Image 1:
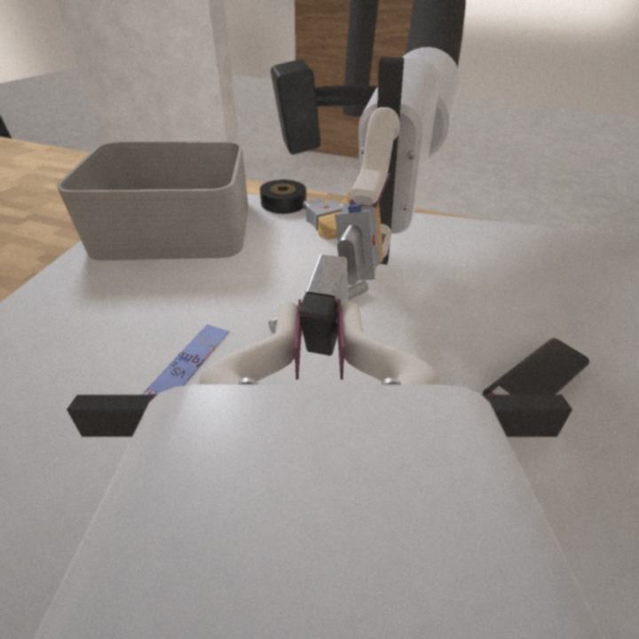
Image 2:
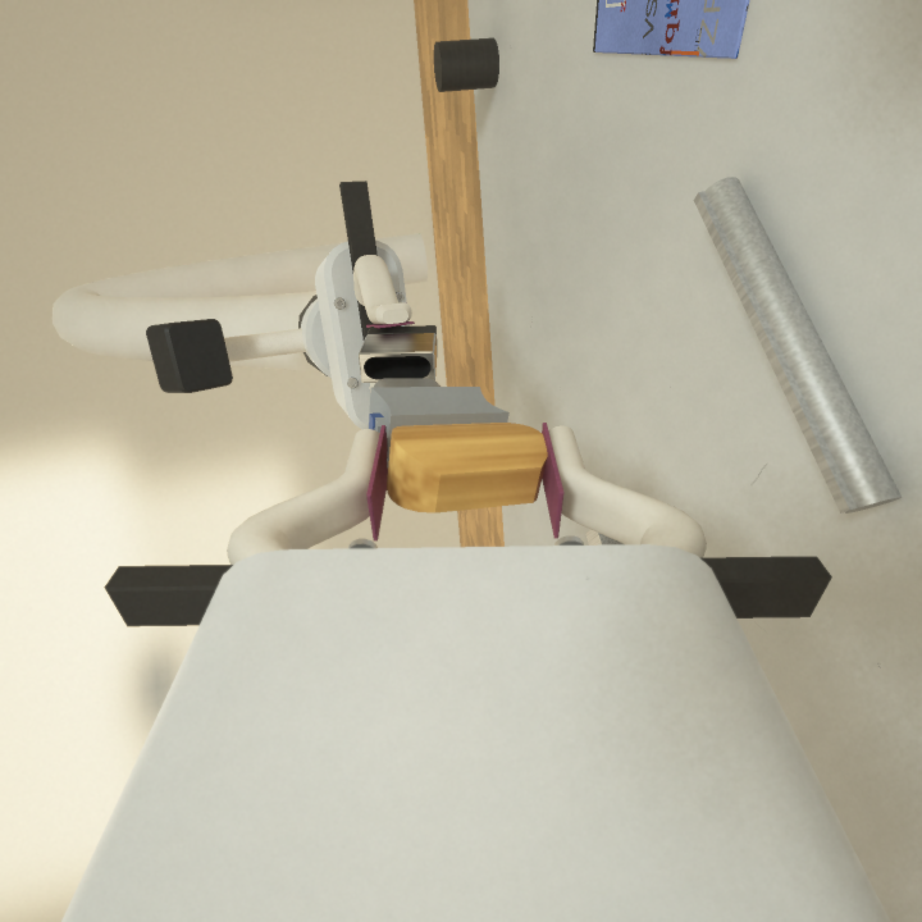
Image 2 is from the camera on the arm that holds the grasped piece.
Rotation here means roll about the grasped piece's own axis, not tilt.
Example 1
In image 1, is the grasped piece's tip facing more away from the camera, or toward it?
toward
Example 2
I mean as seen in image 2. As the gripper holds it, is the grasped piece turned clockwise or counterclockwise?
clockwise
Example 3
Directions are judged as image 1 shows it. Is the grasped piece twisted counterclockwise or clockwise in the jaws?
counterclockwise
